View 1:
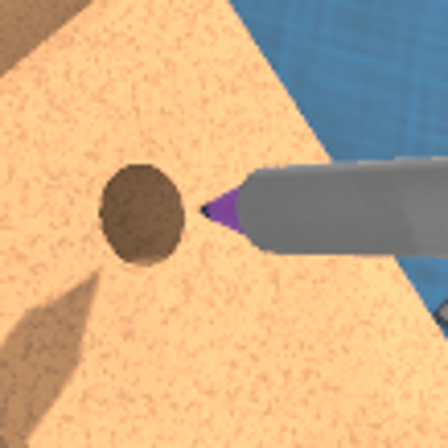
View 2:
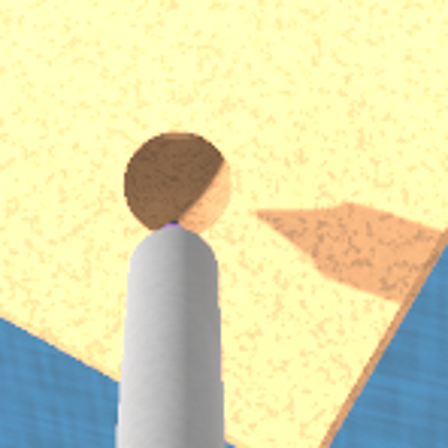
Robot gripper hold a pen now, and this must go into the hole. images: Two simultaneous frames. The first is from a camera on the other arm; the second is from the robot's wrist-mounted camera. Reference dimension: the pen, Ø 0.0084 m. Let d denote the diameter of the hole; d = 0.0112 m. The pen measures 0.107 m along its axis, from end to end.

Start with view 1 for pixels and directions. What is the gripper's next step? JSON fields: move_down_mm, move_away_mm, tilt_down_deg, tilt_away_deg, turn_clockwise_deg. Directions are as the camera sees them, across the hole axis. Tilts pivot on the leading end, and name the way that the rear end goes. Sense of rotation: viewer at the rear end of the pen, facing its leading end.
{"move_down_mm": 0.3, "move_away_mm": -0.1, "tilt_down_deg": 0, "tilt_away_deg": 0, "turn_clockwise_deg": 0}
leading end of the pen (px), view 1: [201, 210]
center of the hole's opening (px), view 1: [142, 214]
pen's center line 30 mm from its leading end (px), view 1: [421, 207]
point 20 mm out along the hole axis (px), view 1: [262, 213]
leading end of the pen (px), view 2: [174, 224]
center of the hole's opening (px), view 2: [177, 184]
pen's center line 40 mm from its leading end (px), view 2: [171, 431]
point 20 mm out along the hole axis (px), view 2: [177, 266]
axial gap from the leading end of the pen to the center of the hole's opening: 10 mm
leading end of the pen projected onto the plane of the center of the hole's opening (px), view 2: [174, 184]
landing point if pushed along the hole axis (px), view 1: [143, 211]
